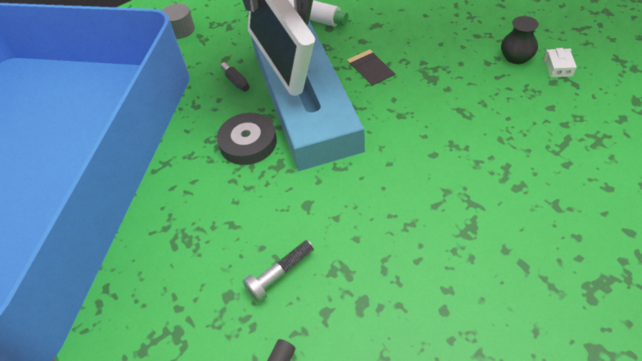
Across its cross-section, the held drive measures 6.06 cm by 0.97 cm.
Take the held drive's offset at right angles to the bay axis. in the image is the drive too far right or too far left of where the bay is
too far left
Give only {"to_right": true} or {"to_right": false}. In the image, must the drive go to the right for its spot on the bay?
{"to_right": true}
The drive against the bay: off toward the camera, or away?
away
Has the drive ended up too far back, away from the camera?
Yes
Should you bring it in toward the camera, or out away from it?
In toward the camera
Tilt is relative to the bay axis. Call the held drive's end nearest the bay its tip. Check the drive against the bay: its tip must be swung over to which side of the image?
Right
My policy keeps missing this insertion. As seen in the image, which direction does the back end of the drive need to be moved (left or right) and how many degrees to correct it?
Left, 12.2 degrees
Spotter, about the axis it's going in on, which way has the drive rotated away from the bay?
Counterclockwise
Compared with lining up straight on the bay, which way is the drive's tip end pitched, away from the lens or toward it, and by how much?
Away from the lens, 14.3°
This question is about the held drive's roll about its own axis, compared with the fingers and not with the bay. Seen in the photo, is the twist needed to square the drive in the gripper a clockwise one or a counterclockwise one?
It's a counterclockwise twist.
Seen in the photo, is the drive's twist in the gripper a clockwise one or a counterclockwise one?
It's a clockwise twist.
